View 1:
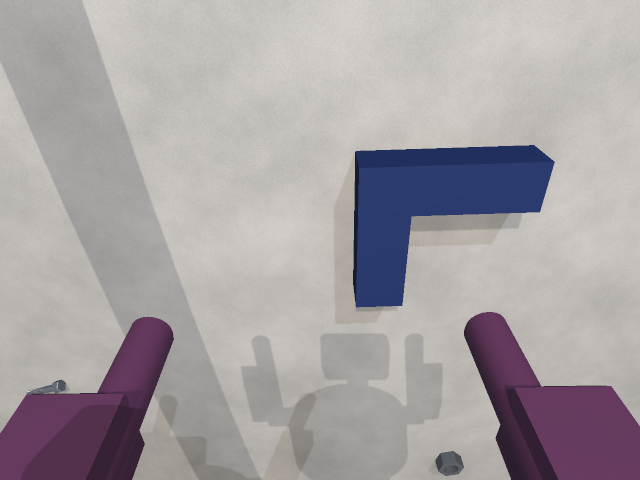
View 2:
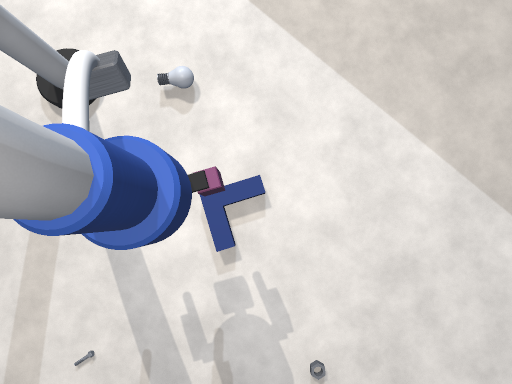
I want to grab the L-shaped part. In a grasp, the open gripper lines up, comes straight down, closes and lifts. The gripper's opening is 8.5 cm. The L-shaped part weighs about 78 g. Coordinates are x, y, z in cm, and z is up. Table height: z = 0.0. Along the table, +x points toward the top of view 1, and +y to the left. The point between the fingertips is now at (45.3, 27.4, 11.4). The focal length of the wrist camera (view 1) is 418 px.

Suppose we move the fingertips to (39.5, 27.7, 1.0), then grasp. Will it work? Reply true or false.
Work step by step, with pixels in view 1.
Open fingertips: (237, 272) and (385, 270)
Their height above the table: 1.0 cm
Way in: a finger hits the L-shaped part at (399, 274).
Answer: false

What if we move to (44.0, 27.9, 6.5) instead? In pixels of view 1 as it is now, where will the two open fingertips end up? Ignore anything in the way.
(200, 266) and (409, 263)

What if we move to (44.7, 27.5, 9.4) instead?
(189, 301) and (440, 298)

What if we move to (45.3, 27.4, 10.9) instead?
(178, 320) and (459, 316)

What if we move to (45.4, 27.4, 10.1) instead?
(184, 300) and (452, 296)

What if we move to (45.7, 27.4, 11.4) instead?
(170, 321) and (466, 317)

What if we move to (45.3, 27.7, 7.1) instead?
(195, 249) and (420, 246)

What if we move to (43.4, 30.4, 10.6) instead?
(99, 355) and (355, 351)

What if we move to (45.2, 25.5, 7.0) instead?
(255, 247) and (477, 244)
